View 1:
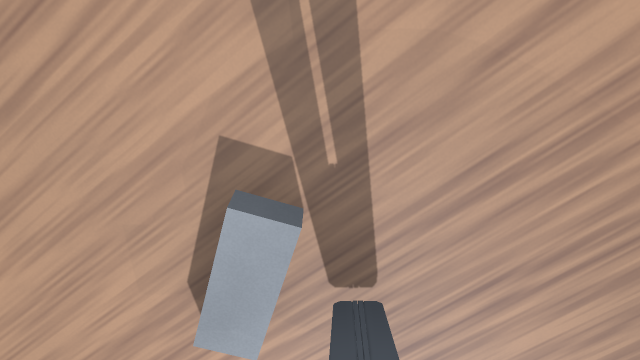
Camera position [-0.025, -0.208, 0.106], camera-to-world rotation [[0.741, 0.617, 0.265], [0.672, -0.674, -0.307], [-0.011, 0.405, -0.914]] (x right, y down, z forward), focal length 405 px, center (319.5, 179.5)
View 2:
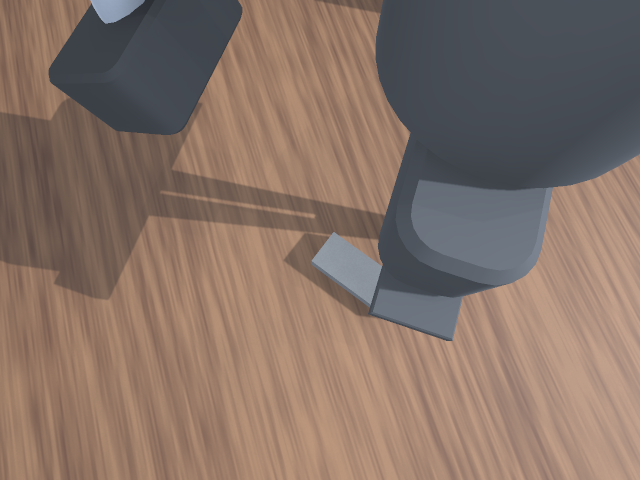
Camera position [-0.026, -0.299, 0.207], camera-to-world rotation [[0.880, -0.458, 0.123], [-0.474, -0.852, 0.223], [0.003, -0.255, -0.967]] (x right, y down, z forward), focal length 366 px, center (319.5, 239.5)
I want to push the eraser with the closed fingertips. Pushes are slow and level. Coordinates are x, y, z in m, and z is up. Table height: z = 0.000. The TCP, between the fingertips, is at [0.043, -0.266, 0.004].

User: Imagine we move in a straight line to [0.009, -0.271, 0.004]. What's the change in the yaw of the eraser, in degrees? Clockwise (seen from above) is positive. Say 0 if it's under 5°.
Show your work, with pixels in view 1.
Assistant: The push goes from [357, 306] to [264, 255].
In view 1, it goes mostly left.
The center of mass is at [246, 279].
The push's line passes above the center of mass.
Pushing left, above the center of mass, turns it counterclockwise.
Answer: -29
